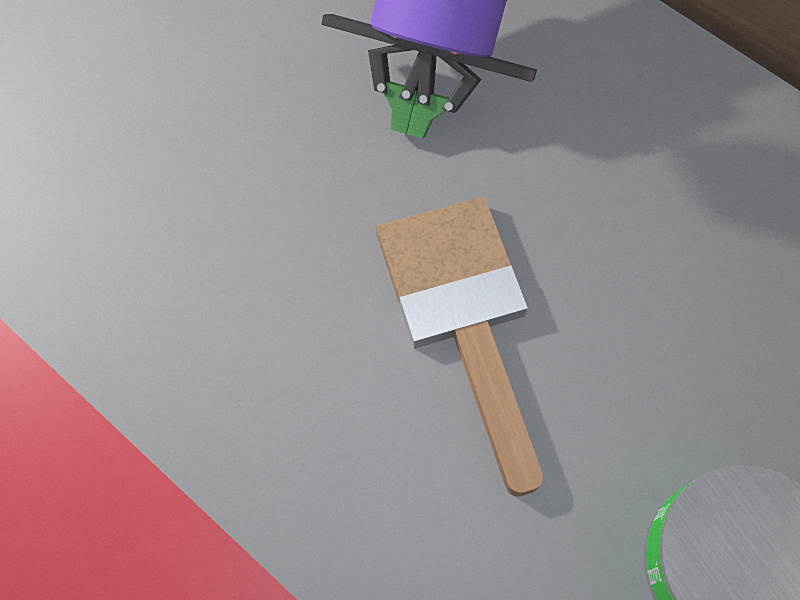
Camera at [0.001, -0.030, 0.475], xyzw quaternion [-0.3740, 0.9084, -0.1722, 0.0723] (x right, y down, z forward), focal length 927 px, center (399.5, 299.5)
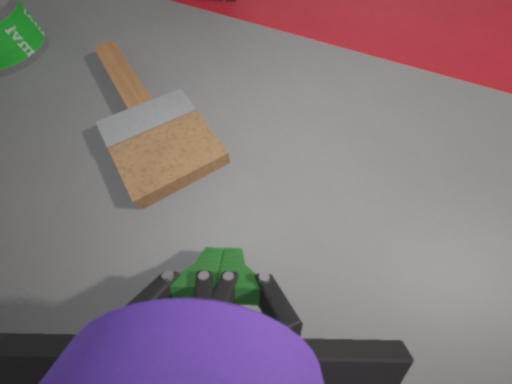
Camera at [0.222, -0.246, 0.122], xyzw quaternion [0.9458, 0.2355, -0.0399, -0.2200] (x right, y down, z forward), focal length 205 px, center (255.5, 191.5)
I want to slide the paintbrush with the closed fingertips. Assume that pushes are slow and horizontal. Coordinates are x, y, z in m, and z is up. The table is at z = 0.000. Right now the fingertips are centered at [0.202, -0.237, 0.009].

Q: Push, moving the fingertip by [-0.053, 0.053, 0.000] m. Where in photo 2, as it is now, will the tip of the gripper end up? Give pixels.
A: [198, 146]

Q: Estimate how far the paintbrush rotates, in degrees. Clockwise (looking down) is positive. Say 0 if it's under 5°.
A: -7

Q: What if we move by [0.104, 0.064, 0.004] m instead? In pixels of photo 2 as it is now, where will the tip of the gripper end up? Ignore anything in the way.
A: [448, 238]
